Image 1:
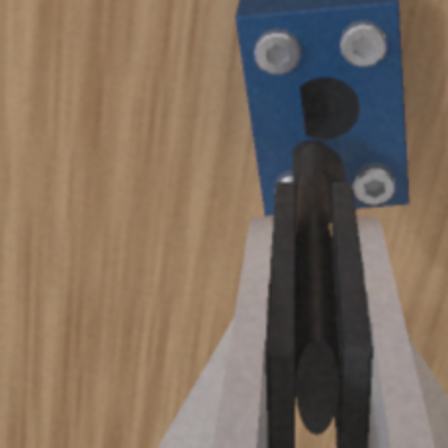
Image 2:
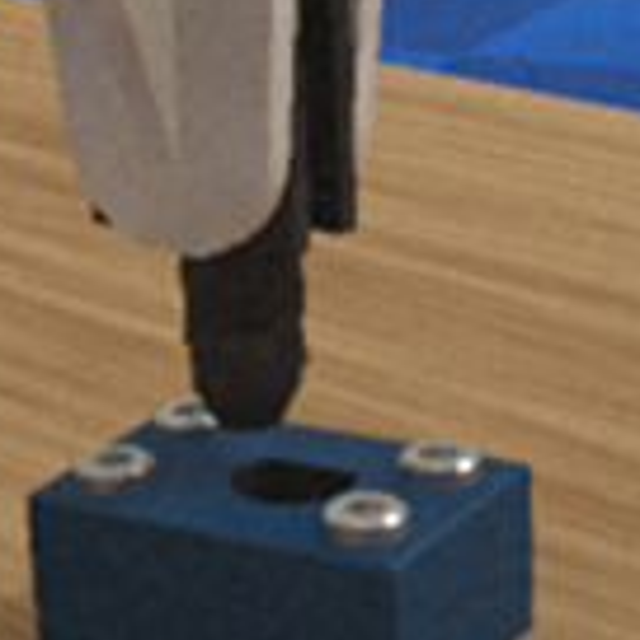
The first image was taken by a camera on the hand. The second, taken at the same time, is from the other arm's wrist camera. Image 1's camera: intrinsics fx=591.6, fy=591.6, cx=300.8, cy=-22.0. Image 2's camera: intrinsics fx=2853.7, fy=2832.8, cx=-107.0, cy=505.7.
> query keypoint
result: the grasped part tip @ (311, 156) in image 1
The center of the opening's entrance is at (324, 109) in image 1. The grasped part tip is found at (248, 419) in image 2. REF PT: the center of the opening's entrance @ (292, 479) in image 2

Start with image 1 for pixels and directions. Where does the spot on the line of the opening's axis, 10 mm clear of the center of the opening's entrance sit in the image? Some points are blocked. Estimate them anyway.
(327, 149)

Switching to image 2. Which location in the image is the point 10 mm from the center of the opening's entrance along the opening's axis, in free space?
(287, 366)

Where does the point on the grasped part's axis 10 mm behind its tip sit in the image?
(242, 307)

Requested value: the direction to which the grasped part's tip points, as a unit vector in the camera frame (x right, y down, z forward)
[0.10, 0.92, 0.39]

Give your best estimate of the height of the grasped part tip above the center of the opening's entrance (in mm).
4 mm

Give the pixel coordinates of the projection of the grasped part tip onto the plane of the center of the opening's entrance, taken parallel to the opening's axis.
(250, 457)

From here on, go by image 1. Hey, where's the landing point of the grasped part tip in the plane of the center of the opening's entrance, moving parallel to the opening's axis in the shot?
(310, 142)

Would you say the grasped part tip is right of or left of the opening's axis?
Left

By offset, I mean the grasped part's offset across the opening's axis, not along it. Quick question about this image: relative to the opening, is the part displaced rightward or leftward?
It's displaced leftward.

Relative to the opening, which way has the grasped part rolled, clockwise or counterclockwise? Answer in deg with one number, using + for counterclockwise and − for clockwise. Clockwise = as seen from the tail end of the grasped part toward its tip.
-6

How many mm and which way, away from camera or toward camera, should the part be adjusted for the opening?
6 mm toward the camera.

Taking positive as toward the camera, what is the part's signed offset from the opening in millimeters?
-6 mm

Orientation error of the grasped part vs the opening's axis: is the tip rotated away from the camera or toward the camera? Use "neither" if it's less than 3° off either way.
neither

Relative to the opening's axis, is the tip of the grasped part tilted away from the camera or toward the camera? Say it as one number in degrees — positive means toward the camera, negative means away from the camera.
0
